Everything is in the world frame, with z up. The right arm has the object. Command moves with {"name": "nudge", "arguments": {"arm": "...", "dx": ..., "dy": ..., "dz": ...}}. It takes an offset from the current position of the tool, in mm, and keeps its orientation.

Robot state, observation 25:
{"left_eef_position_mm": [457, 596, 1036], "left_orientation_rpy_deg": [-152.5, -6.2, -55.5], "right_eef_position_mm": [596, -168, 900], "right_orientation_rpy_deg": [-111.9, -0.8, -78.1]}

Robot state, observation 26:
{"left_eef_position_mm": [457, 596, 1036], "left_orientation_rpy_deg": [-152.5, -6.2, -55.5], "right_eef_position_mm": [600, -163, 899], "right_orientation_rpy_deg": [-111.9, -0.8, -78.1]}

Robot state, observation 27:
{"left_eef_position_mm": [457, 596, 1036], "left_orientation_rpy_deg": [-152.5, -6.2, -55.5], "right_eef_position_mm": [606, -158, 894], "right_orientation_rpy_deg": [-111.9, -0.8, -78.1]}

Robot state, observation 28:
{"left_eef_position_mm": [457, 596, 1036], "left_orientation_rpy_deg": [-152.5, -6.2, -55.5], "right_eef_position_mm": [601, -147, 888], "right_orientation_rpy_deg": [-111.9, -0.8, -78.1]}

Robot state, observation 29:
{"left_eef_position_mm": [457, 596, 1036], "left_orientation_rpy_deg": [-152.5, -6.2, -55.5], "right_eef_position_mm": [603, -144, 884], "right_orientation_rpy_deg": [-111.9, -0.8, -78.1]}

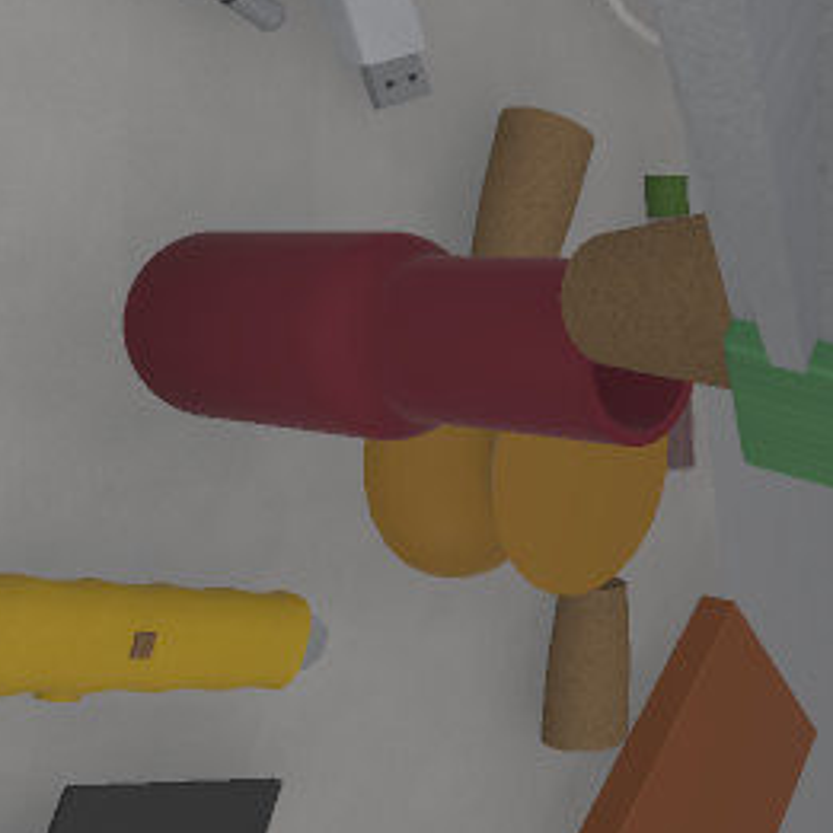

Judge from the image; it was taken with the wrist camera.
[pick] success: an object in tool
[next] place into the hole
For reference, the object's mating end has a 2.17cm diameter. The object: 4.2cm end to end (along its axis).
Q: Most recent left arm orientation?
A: [-152.5, -6.2, -55.5]
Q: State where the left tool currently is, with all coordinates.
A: [457, 596, 1036]
